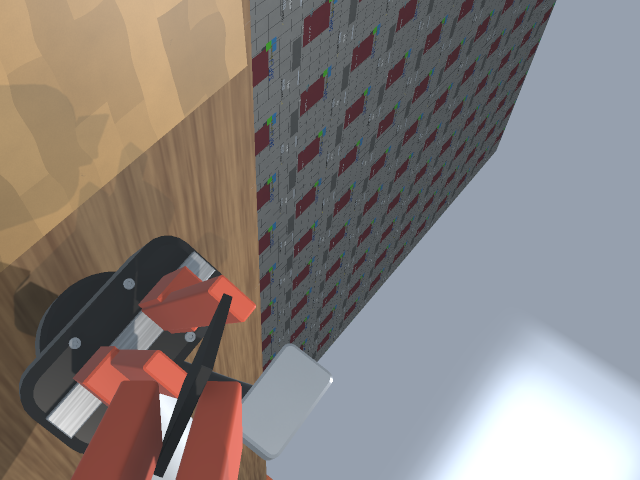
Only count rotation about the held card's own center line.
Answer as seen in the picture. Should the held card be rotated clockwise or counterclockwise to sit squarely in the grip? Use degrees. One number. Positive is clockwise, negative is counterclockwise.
-24
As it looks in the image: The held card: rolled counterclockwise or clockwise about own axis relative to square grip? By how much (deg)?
clockwise, 24°
